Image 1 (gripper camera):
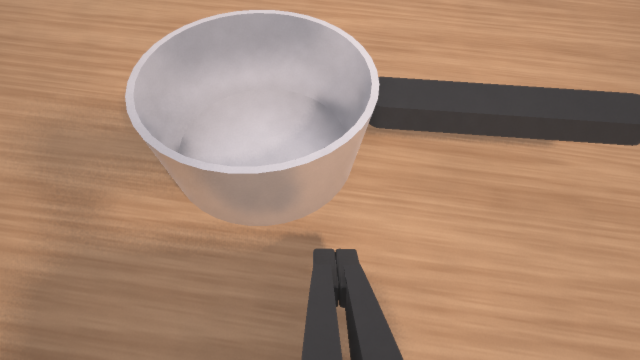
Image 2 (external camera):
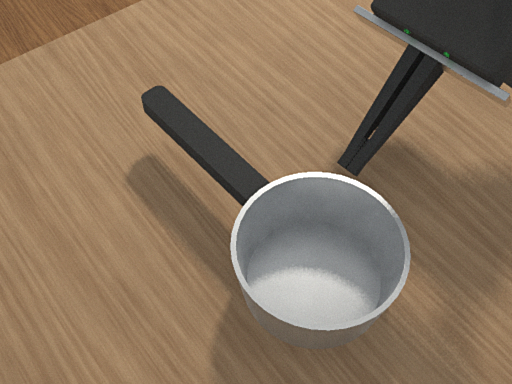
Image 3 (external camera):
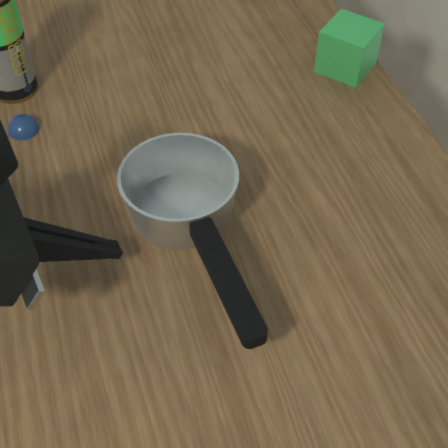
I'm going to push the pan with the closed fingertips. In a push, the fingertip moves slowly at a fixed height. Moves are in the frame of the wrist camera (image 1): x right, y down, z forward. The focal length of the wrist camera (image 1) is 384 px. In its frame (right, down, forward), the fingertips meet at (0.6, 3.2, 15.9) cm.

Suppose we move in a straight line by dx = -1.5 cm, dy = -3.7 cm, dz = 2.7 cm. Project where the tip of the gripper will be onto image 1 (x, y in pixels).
(300, 170)

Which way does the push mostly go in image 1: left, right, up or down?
up

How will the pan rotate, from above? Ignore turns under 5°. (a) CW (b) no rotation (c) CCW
b

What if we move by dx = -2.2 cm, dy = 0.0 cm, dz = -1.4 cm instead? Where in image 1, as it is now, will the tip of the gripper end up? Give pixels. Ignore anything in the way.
(278, 265)

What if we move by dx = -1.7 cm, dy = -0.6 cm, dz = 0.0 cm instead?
(293, 243)

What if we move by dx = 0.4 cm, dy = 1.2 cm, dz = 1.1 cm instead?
(342, 280)

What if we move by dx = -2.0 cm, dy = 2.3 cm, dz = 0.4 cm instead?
(288, 309)

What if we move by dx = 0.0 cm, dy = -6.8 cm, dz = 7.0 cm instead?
(330, 119)

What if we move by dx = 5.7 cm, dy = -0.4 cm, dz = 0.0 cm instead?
(472, 248)
